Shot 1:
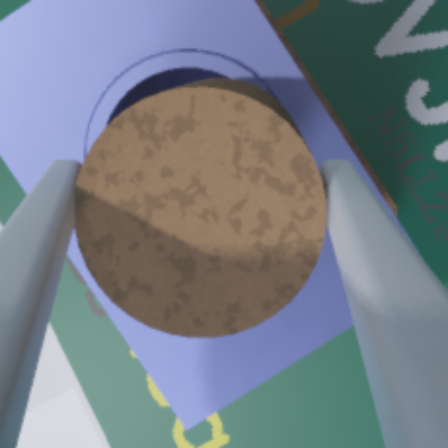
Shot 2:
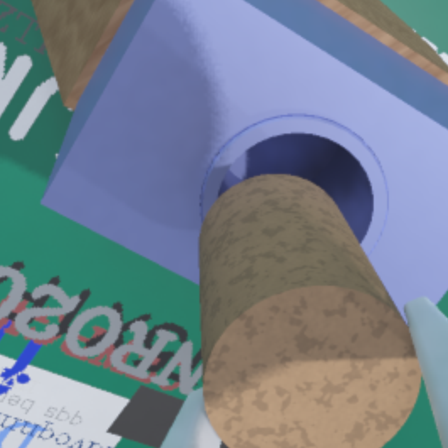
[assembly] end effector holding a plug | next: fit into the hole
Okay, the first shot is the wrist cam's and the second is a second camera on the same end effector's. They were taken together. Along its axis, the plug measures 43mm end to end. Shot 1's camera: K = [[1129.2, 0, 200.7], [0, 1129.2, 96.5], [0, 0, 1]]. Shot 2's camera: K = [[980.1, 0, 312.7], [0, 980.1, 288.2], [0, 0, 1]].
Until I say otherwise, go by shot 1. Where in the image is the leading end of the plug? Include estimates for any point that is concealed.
(220, 160)
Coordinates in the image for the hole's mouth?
(188, 154)
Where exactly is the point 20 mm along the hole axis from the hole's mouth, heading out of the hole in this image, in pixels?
(183, 175)
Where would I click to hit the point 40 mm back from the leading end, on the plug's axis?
(200, 209)
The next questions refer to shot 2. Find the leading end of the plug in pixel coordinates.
(273, 243)
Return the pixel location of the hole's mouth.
(295, 208)
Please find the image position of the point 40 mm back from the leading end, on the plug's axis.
(310, 372)
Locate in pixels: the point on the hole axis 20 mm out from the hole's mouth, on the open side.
(307, 259)
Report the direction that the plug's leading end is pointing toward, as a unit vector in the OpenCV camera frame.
[-0.15, -0.45, 0.88]
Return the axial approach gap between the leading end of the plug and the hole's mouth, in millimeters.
8.8 mm
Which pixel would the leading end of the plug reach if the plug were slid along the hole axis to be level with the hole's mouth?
(269, 222)
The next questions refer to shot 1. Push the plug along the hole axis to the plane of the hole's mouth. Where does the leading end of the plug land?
(221, 152)
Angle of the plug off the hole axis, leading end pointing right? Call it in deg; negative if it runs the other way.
3
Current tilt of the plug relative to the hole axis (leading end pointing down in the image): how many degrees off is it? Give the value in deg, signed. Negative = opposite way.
1
